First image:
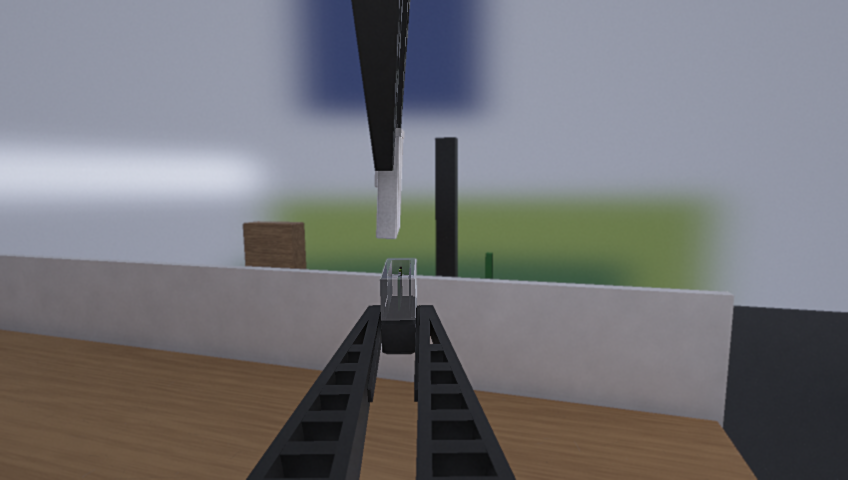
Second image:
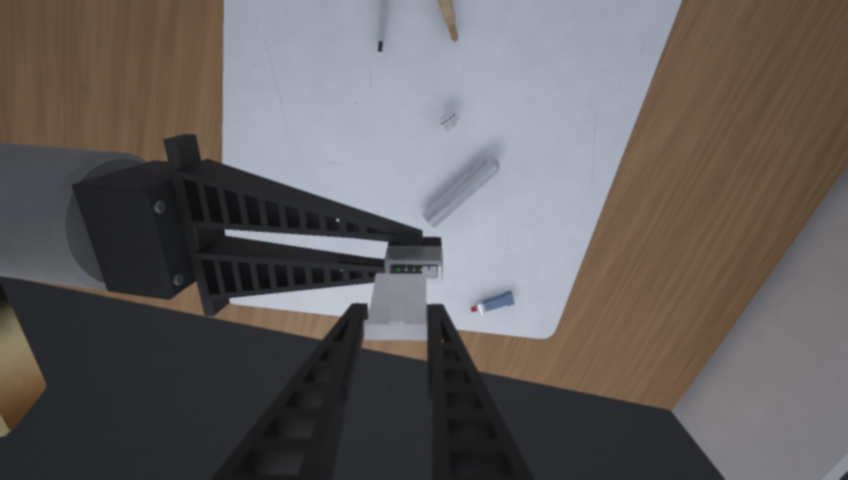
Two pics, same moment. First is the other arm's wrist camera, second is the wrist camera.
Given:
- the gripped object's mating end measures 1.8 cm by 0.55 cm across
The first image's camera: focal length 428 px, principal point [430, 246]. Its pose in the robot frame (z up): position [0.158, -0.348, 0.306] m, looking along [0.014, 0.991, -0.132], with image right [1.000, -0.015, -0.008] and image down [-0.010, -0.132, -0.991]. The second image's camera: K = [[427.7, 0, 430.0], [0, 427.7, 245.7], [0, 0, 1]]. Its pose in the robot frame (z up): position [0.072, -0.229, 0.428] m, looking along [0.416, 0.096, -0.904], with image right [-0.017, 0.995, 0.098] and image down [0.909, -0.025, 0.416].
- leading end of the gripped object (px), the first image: [388, 232]
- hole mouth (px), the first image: [399, 267]
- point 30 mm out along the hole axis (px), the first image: [397, 167]
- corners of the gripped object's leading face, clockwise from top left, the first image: [382, 227], [399, 228], [396, 239], [375, 238]
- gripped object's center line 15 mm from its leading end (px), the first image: [390, 180]
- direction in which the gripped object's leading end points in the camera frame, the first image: [-0.06, 0.98, 0.21]
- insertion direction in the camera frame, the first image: [0.00, 0.98, 0.22]
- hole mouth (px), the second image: [413, 271]
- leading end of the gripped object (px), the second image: [401, 279]
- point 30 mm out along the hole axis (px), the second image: [411, 315]
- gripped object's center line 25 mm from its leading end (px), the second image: [397, 323]
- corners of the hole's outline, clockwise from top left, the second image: [389, 263], [438, 264], [437, 278], [389, 278]
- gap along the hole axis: 0.012 m
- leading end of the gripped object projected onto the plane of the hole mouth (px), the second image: [402, 265]
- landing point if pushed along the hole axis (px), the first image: [389, 271]
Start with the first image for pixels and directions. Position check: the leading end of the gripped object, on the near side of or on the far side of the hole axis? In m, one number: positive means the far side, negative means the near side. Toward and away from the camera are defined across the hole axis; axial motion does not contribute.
-0.004
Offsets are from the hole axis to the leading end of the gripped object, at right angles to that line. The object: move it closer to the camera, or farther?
Farther
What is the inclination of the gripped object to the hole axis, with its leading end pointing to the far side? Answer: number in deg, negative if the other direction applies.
-0.3
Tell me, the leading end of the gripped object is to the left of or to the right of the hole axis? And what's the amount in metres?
left, 0.003 m
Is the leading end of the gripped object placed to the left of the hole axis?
yes
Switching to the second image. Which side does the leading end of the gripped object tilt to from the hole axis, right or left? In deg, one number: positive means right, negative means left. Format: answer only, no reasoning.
-0.8
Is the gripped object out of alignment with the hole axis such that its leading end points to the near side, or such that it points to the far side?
near side
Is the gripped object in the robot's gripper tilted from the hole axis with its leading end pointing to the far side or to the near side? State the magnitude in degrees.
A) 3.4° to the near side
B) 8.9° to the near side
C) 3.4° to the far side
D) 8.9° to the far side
A
